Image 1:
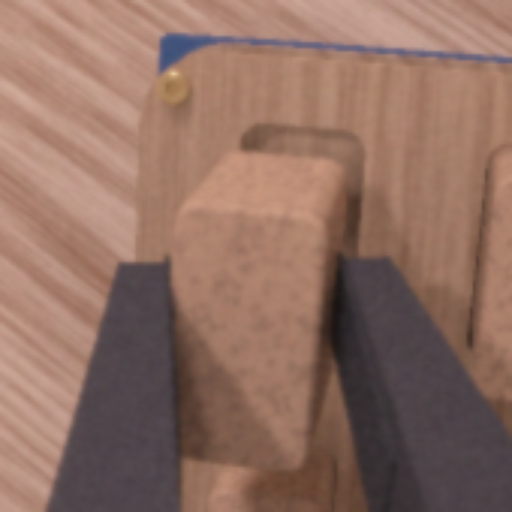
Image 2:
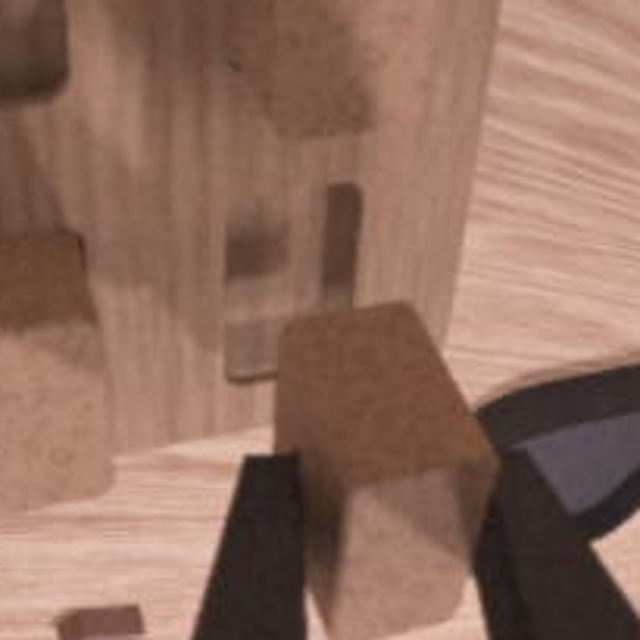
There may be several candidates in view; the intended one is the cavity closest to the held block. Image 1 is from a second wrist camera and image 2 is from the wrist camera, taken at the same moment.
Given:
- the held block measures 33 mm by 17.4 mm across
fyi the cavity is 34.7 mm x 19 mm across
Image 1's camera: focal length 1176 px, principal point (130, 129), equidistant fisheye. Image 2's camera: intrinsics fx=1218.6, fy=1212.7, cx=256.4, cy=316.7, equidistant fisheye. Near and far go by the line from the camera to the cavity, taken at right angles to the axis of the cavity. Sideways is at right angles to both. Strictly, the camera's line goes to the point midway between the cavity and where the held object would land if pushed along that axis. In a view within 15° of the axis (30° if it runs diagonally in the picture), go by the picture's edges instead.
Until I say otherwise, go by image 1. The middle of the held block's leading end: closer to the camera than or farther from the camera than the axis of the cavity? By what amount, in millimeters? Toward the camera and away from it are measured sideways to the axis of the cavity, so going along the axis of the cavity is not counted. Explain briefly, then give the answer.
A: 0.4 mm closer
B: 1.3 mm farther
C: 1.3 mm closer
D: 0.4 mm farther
Image 1: leading end at (277, 271), cavity at (297, 237)
Image 2: leading end at (338, 401), cavity at (291, 290)
Let g be the gap along the axis, d the offset away from image 1's camera, and s the offset to the right in image 1
s ≈ -0.5 mm
In image 1 it looks 5.4 mm out along the axis: 0.33 g + 0.95 d = 5.4
In image 2 it looks 15.3 mm out along the axis: 0.71 g - 0.54 d - 0.46 s = 15.3
Solving: g = 20.2 mm, d = -1.3 mm
Final answer: C
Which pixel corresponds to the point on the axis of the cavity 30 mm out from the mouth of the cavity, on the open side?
(265, 306)
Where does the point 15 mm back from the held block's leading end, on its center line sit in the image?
(258, 310)
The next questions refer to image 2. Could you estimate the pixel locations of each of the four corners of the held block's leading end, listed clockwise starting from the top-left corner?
(281, 321), (411, 298), (385, 469), (272, 493)
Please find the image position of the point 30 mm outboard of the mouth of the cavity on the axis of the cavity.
(364, 449)
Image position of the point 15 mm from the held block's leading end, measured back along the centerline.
(378, 490)
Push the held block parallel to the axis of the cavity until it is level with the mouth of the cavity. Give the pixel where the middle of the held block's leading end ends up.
(290, 298)
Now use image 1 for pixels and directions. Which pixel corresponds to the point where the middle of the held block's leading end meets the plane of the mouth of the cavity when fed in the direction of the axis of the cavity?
(297, 228)
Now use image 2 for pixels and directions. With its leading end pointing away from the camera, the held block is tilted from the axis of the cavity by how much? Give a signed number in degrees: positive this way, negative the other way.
0
